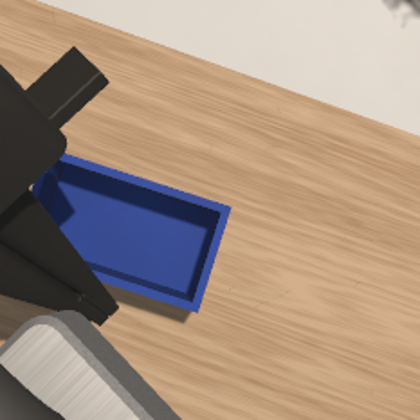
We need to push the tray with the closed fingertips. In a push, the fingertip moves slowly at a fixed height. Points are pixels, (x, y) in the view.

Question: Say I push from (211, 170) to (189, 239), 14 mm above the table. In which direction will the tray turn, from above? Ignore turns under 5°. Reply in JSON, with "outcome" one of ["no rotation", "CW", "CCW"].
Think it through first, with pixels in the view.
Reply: In the view, it goes mostly down.
The center of mass is at (125, 229).
The push's line passes right of the center of mass.
Pushing down, right of the center of mass, turns it clockwise.
Answer: {"outcome": "CW"}
